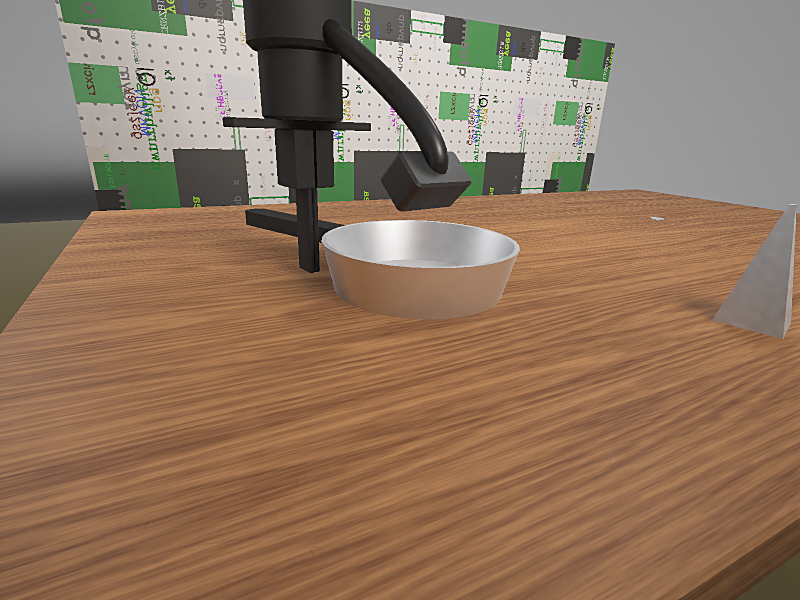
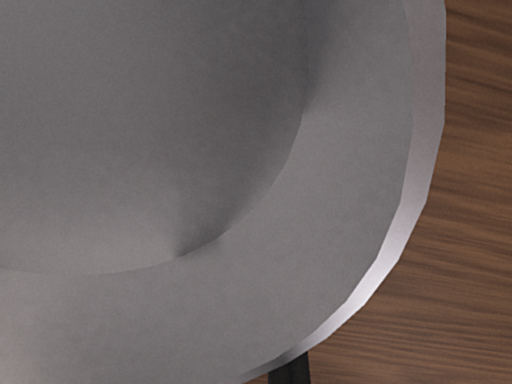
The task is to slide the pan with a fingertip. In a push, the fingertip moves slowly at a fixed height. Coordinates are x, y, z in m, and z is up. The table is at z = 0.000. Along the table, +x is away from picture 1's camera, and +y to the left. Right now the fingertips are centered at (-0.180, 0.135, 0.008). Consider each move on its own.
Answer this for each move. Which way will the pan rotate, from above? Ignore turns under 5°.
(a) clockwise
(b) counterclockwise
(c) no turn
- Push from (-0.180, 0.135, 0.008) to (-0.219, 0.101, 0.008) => b
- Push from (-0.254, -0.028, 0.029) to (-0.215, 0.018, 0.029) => c
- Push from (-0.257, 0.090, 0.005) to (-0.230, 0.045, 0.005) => b
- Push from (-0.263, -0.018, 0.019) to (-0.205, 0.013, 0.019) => b
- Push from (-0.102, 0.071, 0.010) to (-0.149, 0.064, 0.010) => c
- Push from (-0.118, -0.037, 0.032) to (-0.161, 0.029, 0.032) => c
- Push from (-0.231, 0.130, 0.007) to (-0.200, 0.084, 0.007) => c
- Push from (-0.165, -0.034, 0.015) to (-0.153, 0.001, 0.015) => b
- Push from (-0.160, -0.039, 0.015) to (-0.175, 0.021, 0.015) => c
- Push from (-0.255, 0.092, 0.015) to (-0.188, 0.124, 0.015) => a
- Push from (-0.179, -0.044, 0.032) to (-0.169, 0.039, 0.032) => b
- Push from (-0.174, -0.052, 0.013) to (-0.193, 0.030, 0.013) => a
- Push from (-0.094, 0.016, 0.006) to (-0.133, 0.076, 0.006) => b
